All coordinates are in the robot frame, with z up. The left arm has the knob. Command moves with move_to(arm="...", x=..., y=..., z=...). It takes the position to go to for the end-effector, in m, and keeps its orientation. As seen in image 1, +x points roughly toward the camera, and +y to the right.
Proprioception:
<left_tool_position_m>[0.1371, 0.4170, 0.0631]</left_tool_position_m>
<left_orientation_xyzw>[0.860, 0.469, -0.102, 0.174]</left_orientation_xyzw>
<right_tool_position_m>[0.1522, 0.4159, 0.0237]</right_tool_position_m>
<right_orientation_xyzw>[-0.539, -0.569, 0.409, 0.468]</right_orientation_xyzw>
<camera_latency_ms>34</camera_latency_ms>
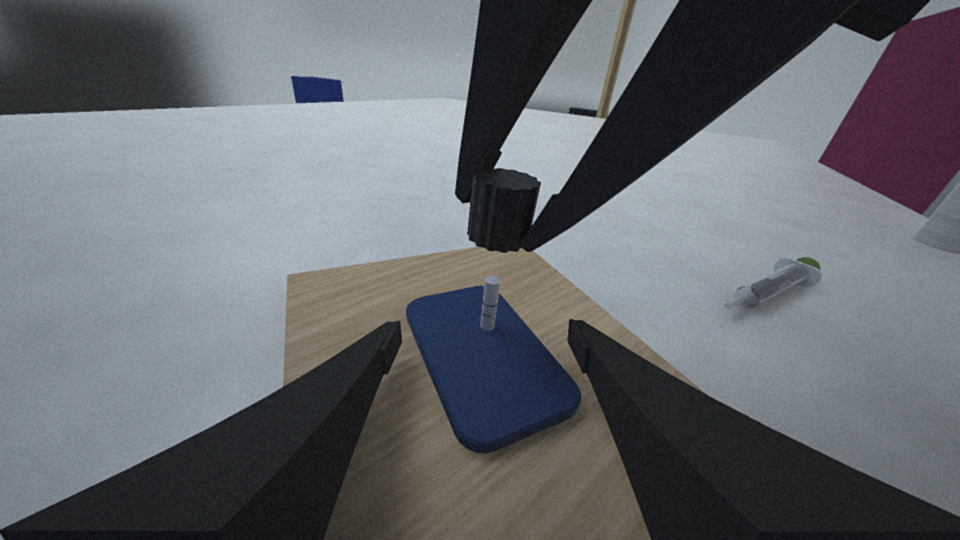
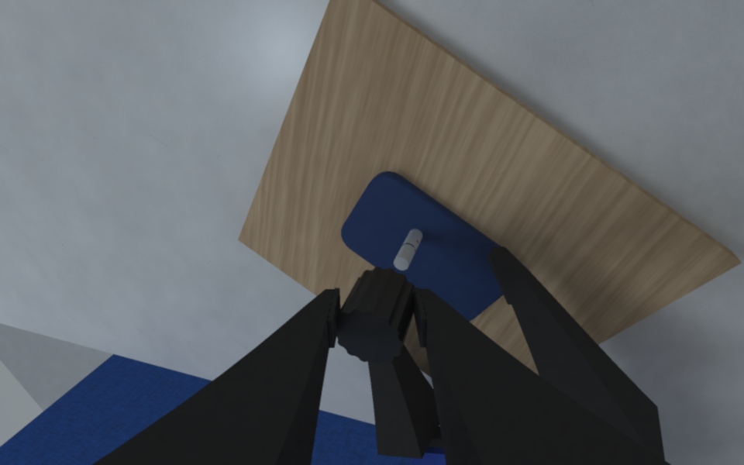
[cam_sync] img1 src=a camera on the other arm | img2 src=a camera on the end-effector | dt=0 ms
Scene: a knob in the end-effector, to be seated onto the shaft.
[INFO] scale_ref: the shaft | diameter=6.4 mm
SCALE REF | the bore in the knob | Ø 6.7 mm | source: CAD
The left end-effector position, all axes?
[0.1371, 0.4170, 0.0631]

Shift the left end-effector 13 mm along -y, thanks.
move_to(arm="left", x=0.1371, y=0.4040, z=0.0631)

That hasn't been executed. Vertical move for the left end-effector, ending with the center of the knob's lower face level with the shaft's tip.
move_to(arm="left", x=0.1371, y=0.4170, z=0.0438)
